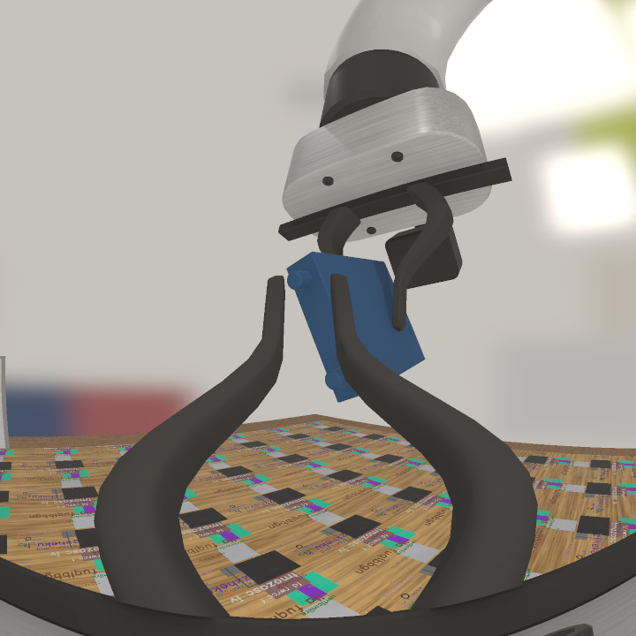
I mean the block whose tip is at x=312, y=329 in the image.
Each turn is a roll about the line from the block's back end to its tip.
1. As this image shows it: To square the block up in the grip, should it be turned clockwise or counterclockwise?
clockwise
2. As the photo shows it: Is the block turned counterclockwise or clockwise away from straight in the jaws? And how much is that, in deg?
16° counterclockwise
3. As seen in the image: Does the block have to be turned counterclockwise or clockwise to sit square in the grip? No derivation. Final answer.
clockwise
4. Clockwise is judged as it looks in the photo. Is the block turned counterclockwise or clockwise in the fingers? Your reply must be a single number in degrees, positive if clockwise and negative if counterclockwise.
-16
